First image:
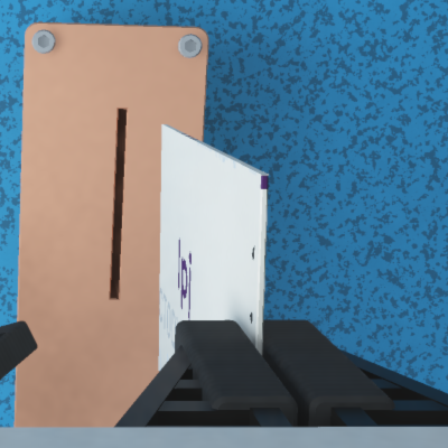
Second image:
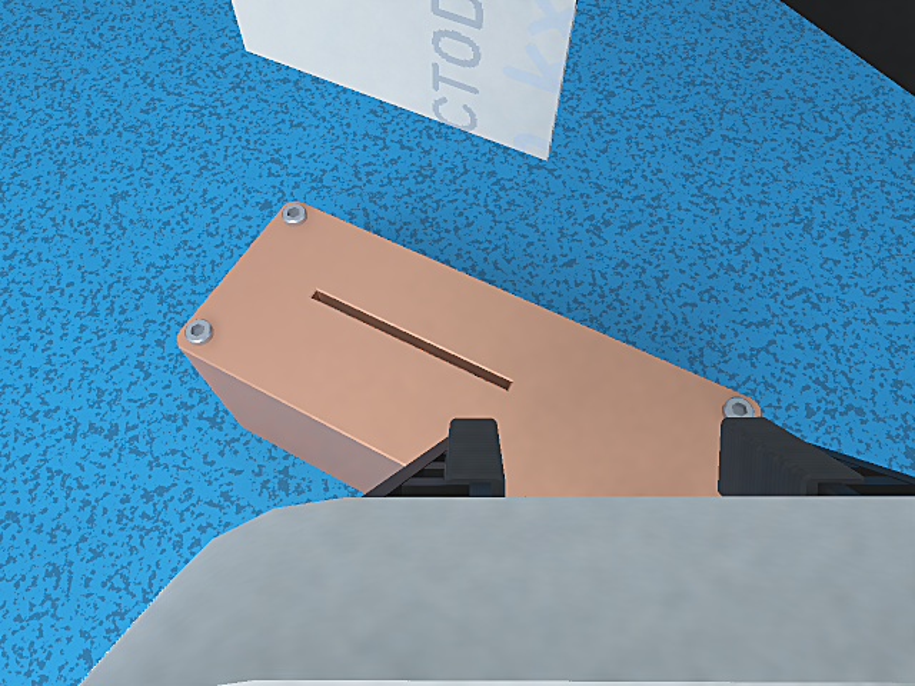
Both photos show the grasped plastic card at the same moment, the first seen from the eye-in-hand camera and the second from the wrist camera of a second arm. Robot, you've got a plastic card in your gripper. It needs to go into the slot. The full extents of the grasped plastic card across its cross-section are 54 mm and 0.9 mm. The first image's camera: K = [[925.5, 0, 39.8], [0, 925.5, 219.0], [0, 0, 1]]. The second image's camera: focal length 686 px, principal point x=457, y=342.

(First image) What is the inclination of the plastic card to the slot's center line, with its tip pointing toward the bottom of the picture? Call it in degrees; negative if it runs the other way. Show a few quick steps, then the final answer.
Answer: Tip at x=162, y=249
50 mm back along its center line: x=204, y=312
If it were straight, that would be at x=196, y=305
The difference has a component of 7.7 px toward the bottom of the picture
At about 6.02 px/mm, that's 7.7 / 6.02 = 1.3 mm
Its tail end leans asin(1.3 / 50) = 1° that way, so its tip points toward the top of the picture
Answer: -1

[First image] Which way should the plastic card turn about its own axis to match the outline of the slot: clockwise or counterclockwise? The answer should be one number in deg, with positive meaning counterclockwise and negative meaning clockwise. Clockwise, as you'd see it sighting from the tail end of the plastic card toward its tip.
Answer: -2

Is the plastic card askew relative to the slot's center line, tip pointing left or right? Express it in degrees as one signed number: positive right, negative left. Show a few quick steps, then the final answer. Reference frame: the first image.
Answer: Tip at x=162, y=249
50 mm back along its center line: x=204, y=312
If it were straight, that would be at x=196, y=305
The difference has a component of 8.6 px right
At about 6.2 px/mm, that's 8.6 / 6.2 = 1.4 mm
Its tail end leans asin(1.4 / 50) = 2° that way, so its tip points left
Answer: -2

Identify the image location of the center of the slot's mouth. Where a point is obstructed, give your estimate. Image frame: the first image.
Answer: x=118, y=205

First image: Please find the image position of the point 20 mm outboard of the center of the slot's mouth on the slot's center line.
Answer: x=123, y=215

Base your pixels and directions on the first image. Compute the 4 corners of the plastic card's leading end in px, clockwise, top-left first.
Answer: x=161, y=130, x=165, y=130, x=162, y=363, x=158, y=363

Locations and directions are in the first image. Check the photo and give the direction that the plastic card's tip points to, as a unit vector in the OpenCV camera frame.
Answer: [-0.01, -0.17, 0.99]

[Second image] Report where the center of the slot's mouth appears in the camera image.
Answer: x=407, y=337

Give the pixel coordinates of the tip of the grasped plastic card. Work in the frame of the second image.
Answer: x=390, y=102

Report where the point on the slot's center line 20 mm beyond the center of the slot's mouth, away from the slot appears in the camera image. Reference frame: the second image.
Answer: x=400, y=293

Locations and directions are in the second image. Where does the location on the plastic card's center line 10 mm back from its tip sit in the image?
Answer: x=385, y=47

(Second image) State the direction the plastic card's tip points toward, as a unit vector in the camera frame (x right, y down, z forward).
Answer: [-0.02, 0.49, 0.87]

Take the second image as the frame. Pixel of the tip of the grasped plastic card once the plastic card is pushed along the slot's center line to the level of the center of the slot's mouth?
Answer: x=418, y=322

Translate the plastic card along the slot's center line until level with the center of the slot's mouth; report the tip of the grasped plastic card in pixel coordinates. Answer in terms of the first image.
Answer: x=135, y=206
